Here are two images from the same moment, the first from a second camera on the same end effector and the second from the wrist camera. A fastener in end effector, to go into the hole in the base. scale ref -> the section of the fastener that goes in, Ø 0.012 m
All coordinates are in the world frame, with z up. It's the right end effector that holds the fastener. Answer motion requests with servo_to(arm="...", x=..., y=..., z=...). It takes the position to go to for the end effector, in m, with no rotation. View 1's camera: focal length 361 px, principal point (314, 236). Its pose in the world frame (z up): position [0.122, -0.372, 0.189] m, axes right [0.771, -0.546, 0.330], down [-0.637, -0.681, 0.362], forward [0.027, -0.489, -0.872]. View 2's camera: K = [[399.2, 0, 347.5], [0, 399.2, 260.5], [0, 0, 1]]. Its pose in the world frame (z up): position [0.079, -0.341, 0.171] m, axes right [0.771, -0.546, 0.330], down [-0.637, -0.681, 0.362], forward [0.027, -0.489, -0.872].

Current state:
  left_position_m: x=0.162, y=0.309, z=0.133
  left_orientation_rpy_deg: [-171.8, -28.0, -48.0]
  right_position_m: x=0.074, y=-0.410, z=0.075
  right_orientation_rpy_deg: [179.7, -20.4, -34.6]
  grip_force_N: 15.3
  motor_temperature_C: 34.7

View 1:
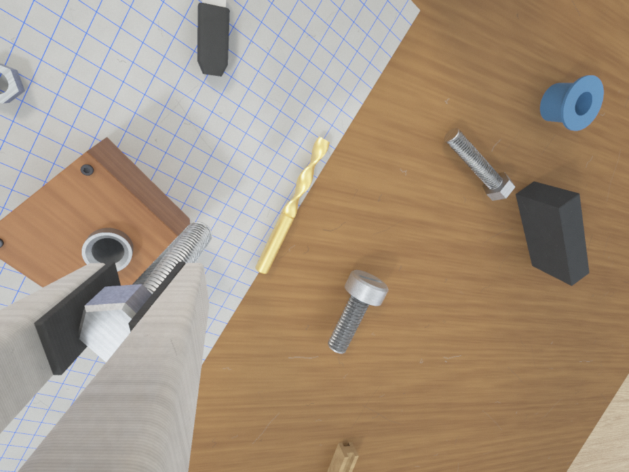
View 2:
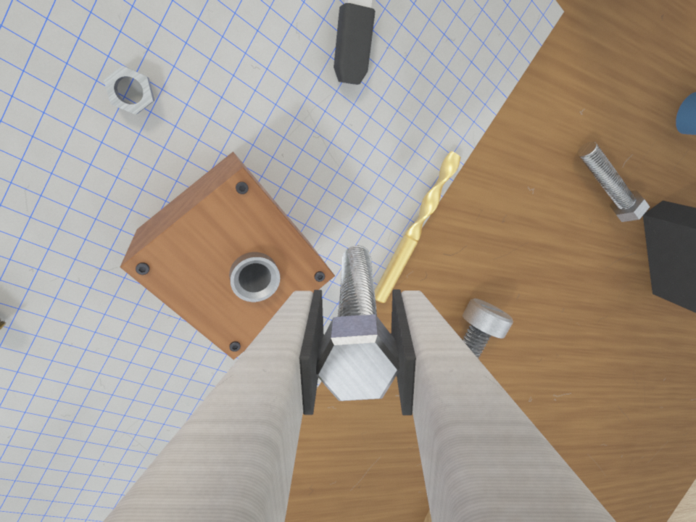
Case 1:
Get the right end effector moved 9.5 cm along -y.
servo_to(arm="right", x=0.074, y=-0.505, z=0.075)
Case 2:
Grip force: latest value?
15.3 N
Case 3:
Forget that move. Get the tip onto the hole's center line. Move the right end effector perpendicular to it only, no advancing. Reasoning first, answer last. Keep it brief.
Now at x=0.074, y=-0.410, z=0.075
Move by x=-0.037, y=0.017, z=0.000
x: 0.074 - 0.037 = 0.037
y: -0.410 + 0.017 = -0.393
z: 0.075 + 0.000 = 0.075
=> servo_to(arm="right", x=0.037, y=-0.393, z=0.075)
